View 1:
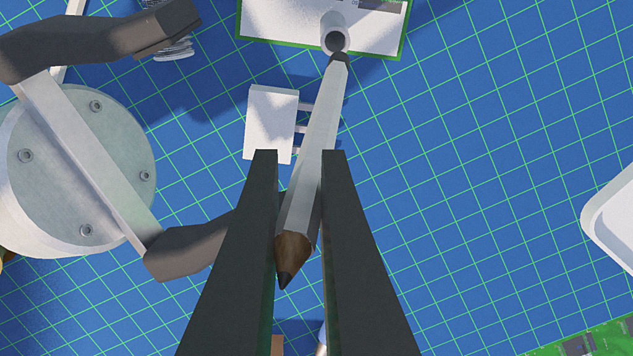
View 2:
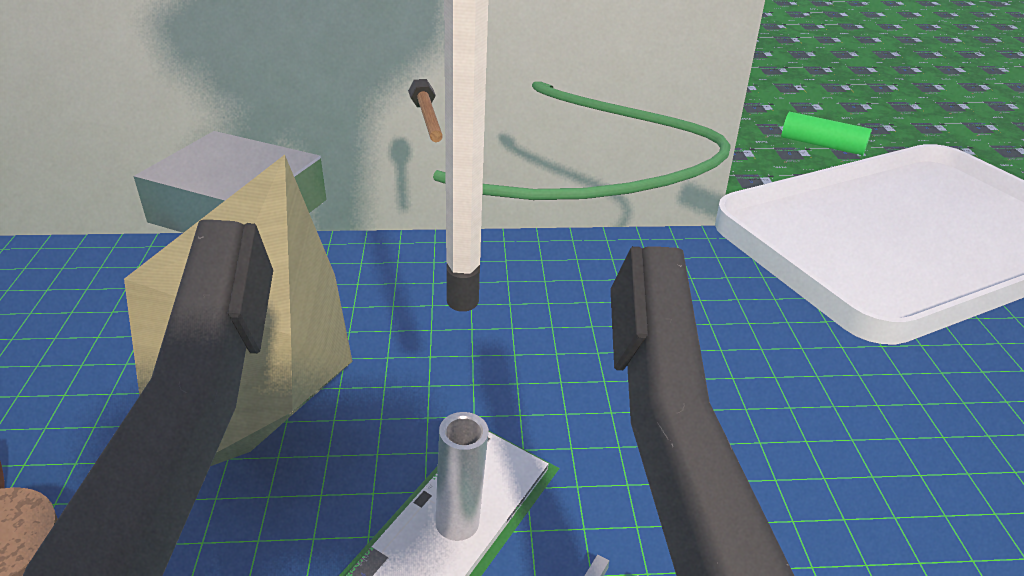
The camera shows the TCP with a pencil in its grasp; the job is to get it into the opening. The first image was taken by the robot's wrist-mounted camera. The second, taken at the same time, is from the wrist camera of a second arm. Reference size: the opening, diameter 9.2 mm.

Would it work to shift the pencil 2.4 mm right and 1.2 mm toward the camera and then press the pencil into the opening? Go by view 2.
Not yet. Swing the pencil's rear end 6 degrees away from the camera, pivoting on its leading end. Then make that move, and guide it straight in.
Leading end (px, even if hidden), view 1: (339, 60)
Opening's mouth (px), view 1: (335, 41)
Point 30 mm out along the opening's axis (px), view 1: (338, 59)
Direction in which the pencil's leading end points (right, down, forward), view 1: [0.11, -0.46, 0.88]
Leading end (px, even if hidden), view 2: (462, 303)
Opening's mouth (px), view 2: (463, 430)
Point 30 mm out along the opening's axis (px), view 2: (470, 345)
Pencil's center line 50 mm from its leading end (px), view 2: (464, 111)
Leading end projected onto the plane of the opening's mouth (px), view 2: (455, 426)
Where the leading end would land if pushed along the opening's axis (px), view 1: (335, 35)
